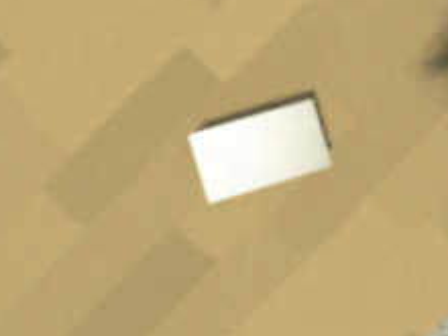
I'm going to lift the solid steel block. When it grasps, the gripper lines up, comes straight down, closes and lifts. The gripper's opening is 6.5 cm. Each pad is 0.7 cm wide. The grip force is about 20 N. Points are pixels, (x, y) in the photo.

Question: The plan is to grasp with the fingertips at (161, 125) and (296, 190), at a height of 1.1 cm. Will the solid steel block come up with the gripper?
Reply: No
